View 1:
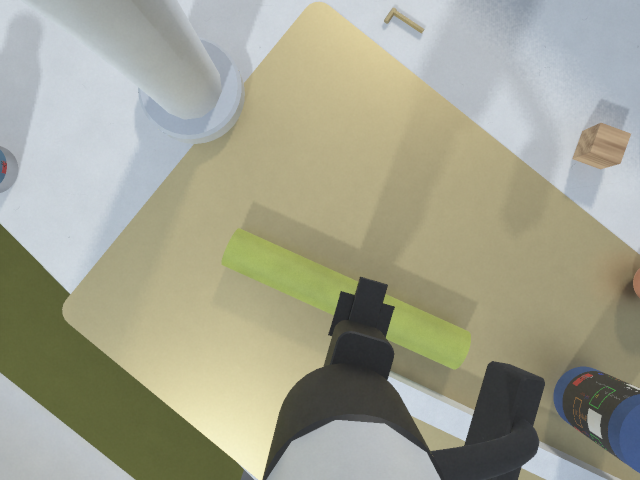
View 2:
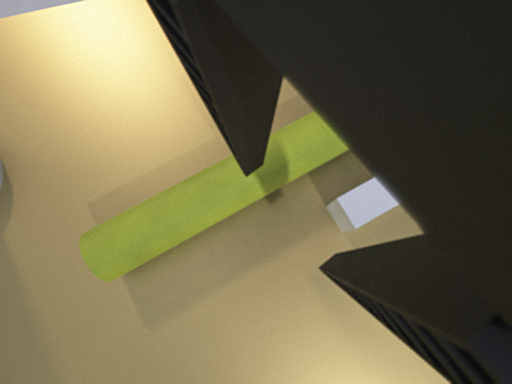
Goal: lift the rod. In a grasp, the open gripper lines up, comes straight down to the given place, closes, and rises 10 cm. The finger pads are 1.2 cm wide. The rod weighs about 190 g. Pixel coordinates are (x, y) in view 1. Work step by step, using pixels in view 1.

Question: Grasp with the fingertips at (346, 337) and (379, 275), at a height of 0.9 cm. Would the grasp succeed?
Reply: Way in: clear.
The fingers overlap it by 2.6 cm from their tips.
Width at the pads: 3.5 cm
Once gripped, the pads press on it head-on.
Weight: about 190 g
Center of mass: (345, 298), 1.8 cm horizontally from the middle of where it's gripped
The pads can hold that.
Answer: Yes.
